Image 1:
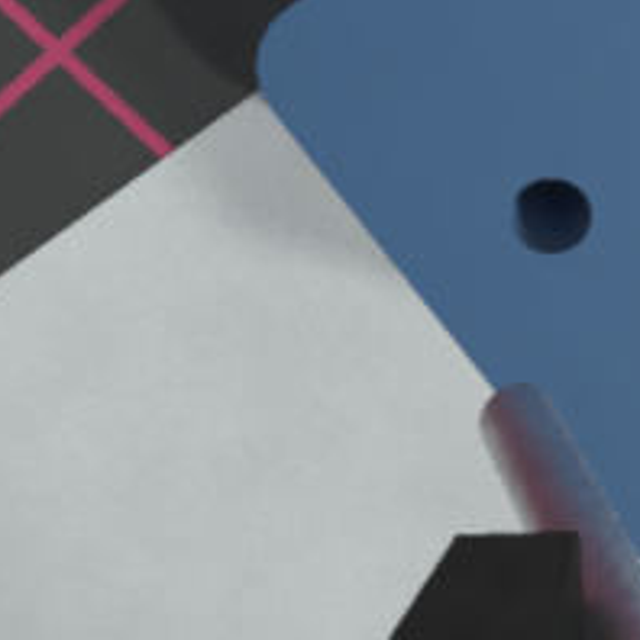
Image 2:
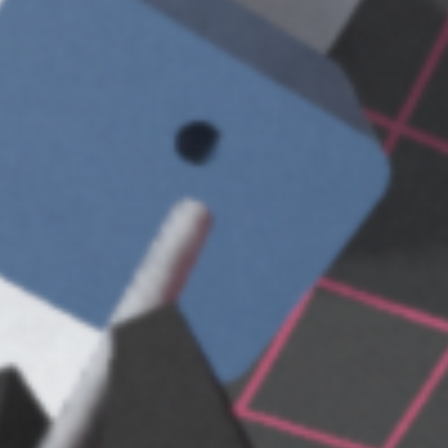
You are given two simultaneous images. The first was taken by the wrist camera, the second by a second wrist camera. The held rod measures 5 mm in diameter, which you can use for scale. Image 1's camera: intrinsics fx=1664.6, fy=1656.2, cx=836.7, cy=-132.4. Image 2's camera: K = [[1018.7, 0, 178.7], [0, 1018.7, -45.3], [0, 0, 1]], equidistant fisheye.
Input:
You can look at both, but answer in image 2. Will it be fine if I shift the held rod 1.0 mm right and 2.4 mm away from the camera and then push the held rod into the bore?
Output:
Not yet. Swing the held rod's tail end 17° right and 9° towards the camera, pivoting on its tip. Then make that move, and guide it straight in.
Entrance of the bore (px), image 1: (551, 216)
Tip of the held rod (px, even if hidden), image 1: (514, 415)
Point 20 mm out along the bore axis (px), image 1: (526, 323)
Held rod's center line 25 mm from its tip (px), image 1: (620, 623)
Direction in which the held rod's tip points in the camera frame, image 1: [-0.40, -0.14, 0.91]
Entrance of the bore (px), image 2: (198, 143)
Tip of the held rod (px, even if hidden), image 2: (193, 216)
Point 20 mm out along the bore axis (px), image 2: (201, 204)
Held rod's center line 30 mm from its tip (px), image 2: (98, 400)
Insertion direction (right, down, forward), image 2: [0.00, -0.19, 0.98]
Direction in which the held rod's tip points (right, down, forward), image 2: [0.29, -0.33, 0.90]
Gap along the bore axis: 28.3 mm
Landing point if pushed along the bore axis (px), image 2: (190, 127)
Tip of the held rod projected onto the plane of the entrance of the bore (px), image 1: (552, 246)

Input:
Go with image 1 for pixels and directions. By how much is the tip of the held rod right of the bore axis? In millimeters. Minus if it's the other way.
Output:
0.6

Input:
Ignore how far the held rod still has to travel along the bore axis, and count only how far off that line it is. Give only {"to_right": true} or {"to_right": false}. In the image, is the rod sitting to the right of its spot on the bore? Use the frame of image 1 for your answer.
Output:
{"to_right": true}

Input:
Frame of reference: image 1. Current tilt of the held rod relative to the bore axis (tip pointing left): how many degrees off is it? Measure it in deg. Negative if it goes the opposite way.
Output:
18

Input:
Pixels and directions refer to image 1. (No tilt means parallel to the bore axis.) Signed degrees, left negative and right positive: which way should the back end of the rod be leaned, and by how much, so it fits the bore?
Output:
-18°
